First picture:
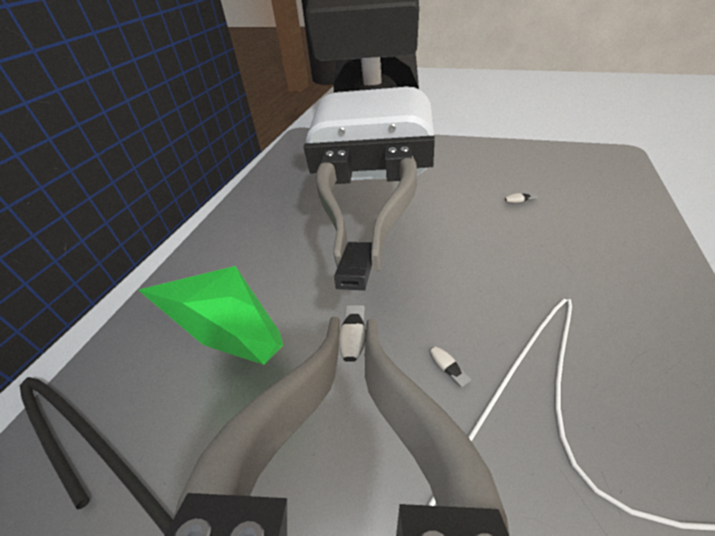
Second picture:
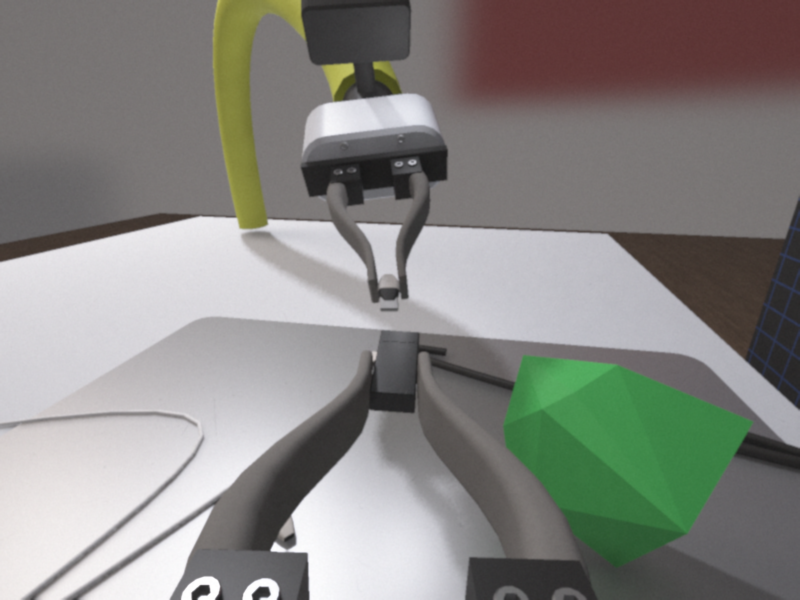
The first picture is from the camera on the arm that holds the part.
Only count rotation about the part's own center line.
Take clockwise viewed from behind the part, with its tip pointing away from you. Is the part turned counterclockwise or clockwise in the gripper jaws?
Counterclockwise
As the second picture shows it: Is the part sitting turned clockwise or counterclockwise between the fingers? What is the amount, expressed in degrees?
Clockwise, 7.1°
